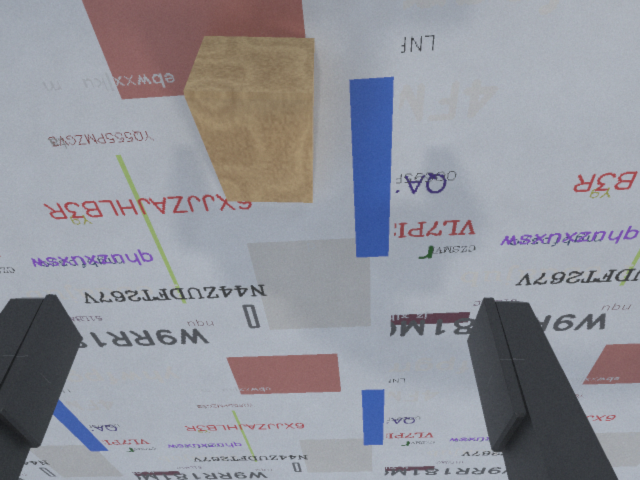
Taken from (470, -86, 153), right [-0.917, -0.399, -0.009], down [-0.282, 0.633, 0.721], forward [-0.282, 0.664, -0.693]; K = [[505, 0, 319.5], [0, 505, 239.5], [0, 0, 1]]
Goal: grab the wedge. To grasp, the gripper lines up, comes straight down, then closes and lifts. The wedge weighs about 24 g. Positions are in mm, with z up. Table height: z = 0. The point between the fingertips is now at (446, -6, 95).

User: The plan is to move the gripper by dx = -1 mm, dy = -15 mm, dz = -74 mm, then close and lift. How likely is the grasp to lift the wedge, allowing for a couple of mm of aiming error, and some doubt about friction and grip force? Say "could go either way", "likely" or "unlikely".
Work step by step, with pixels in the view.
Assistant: Open fingertips: (170, 70) and (455, 71)
Their height above the table: 20 mm
Way in: clear.
The fingers overlap it by 13 mm from their tips.
Width at the pads: 34 mm
Once gripped, the pads press on it about 5° from head-on.
Weight: about 24 g
Center of mass: (261, 123), 22 mm horizontally from the middle of where it's gripped
The pads can hold that.
Answer: likely

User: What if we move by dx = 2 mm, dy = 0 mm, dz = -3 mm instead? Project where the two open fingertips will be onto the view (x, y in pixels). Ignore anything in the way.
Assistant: (67, 303) and (464, 306)

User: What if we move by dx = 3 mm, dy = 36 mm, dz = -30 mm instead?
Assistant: (87, 294) and (368, 296)

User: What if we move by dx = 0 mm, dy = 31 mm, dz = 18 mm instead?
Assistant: (31, 462) and (404, 465)

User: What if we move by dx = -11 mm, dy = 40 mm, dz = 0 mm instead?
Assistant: (106, 409) and (417, 412)
